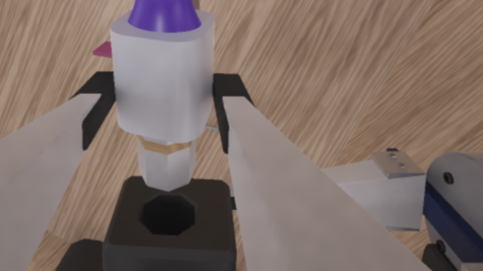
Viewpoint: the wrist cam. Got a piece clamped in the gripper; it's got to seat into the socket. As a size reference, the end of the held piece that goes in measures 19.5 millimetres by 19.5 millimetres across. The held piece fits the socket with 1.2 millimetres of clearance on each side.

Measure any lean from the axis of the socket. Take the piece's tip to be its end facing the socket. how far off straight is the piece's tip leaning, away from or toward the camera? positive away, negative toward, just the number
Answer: +9.2°
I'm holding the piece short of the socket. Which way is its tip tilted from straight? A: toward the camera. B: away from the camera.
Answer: B
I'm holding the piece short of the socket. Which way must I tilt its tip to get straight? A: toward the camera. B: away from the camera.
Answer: A
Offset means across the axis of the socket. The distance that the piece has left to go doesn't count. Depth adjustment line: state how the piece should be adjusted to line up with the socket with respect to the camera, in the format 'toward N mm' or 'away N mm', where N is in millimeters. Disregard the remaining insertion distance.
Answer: away 8.8 mm
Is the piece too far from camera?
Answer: No
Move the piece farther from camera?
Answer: Yes
